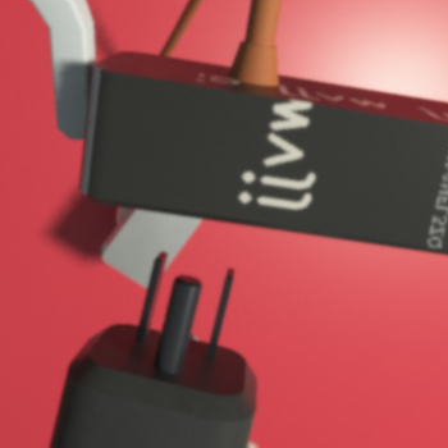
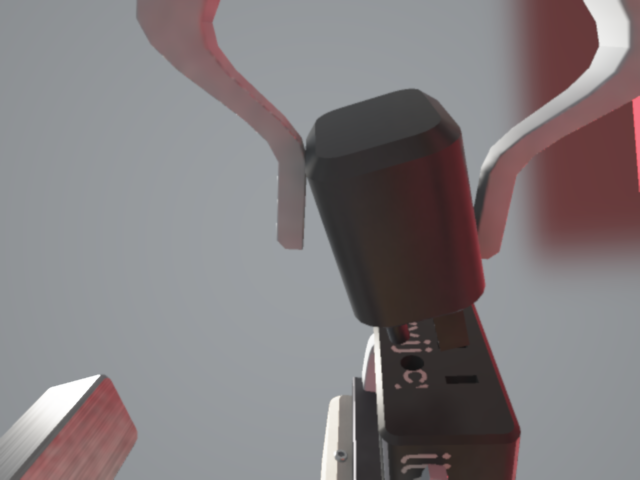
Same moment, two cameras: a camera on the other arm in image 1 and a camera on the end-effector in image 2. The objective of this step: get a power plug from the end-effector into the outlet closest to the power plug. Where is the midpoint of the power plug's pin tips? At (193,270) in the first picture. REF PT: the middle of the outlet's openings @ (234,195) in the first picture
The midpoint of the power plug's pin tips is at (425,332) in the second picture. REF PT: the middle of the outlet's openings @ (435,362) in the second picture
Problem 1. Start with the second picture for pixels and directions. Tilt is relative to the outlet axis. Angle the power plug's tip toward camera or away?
toward
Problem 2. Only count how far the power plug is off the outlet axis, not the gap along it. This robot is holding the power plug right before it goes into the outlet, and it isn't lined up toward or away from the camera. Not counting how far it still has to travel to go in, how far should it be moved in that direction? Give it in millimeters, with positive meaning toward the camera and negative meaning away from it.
-5.3 mm
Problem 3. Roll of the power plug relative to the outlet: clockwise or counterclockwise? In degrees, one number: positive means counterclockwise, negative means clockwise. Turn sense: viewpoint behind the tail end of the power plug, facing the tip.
+4
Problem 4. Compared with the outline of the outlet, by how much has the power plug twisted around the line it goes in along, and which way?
Anticlockwise, 4°.
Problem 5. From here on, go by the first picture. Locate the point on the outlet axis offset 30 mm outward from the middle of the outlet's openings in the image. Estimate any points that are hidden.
(208,351)
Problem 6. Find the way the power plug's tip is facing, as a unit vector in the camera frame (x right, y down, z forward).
[0.24, -0.97, -0.03]
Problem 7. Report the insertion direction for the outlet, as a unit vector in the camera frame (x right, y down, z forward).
[0.16, -0.96, -0.22]
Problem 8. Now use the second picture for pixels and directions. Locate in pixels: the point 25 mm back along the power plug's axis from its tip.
(403,243)
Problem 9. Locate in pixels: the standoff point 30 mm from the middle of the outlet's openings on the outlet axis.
(436,257)
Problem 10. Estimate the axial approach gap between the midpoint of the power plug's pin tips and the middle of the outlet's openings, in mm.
13.3 mm
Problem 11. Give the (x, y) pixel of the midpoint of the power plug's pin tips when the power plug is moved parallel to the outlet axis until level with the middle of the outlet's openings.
(425,376)
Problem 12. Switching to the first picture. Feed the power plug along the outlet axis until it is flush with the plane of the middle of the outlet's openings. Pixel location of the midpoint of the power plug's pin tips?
(204,196)
